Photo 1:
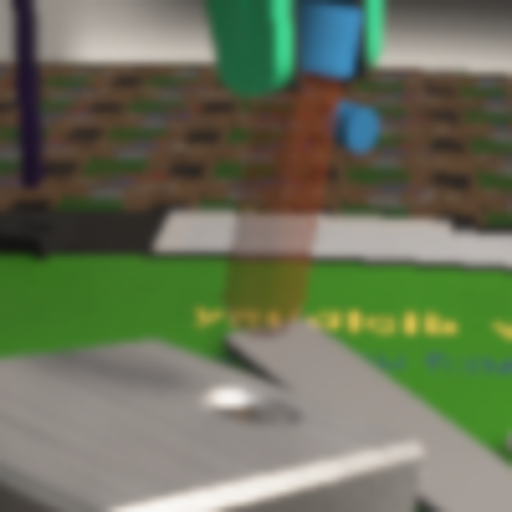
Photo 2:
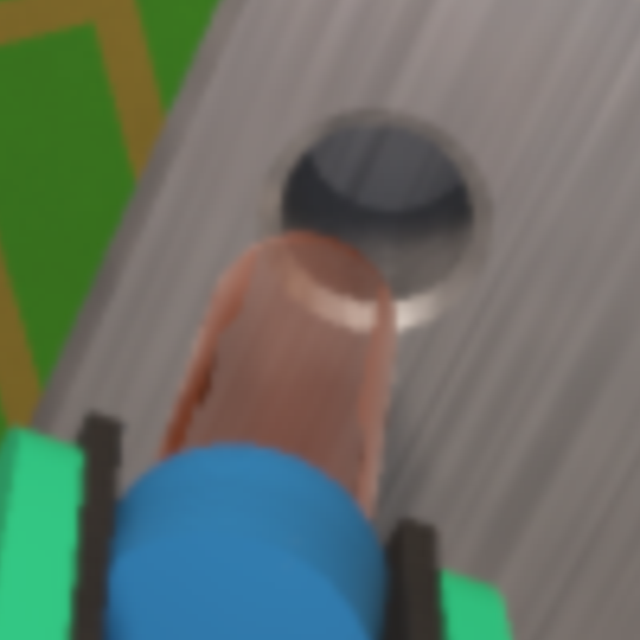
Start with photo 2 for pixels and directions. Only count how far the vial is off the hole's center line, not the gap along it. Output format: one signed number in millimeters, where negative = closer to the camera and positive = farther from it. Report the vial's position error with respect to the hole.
2.7
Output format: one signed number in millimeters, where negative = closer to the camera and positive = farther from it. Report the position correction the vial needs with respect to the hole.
-2.7
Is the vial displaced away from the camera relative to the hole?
Yes
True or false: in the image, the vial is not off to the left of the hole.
False
